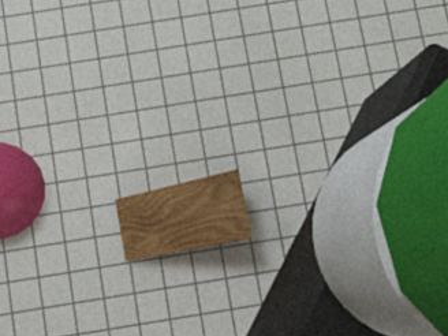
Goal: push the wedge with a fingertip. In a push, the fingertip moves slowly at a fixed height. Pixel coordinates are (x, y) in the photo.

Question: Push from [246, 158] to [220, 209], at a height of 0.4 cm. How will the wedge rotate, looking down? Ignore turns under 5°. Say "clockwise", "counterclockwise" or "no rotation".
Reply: clockwise
